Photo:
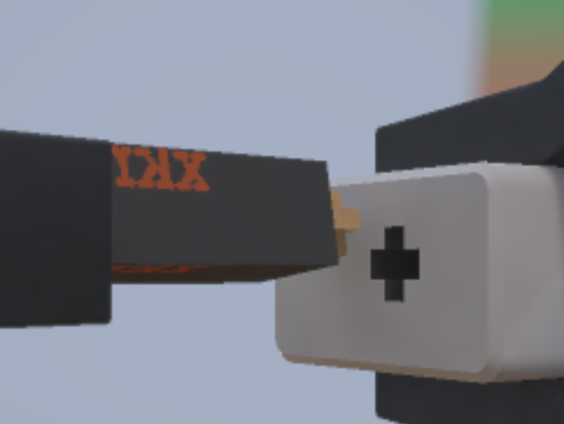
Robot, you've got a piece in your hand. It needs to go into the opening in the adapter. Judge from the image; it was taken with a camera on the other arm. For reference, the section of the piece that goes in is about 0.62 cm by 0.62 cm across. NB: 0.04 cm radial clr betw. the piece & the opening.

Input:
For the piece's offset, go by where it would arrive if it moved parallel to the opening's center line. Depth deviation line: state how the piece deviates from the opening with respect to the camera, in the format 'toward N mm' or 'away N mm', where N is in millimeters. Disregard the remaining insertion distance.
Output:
away 6.0 mm
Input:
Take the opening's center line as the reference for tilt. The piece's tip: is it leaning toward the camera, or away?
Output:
away
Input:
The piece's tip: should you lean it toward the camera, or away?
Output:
toward
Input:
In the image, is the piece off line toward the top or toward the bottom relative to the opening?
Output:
Toward the top
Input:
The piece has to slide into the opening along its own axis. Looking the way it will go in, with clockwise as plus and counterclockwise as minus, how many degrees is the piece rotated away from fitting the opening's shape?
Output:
-9°
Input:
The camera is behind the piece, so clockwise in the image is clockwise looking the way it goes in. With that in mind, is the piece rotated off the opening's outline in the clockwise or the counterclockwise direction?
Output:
It's rotated off in the counterclockwise direction.
